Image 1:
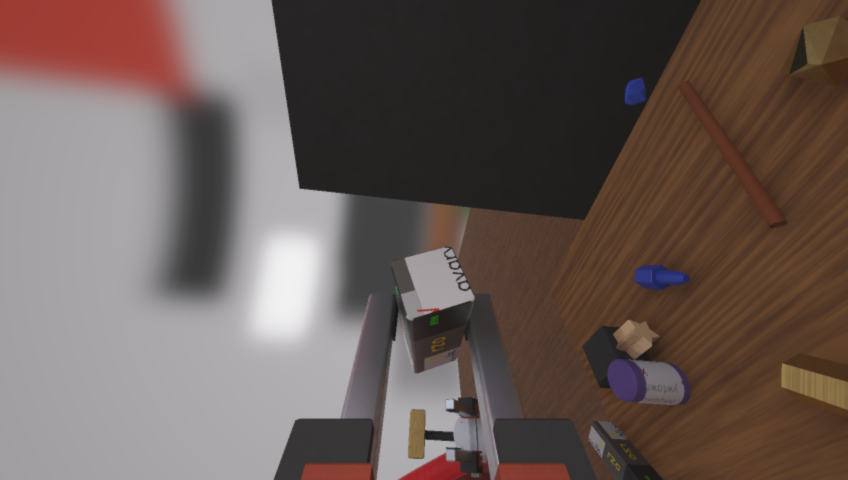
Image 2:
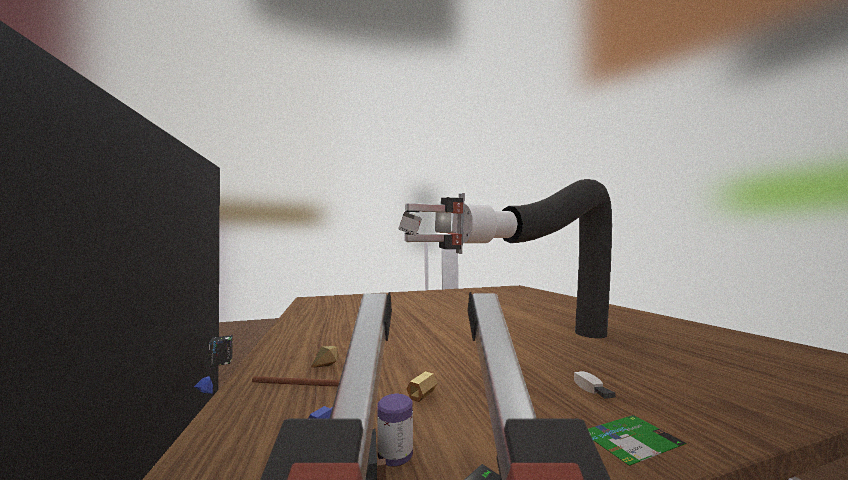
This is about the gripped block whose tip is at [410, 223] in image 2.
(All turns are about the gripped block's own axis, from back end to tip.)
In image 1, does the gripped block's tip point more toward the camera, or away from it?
away
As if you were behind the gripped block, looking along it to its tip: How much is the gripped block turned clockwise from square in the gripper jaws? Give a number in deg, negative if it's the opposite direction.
-18
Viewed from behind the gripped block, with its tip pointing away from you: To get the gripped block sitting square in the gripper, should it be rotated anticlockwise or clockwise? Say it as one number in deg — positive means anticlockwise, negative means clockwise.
-18
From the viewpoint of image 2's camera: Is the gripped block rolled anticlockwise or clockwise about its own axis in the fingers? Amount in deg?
clockwise, 18 degrees
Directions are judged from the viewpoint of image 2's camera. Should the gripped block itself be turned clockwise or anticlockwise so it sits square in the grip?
anticlockwise
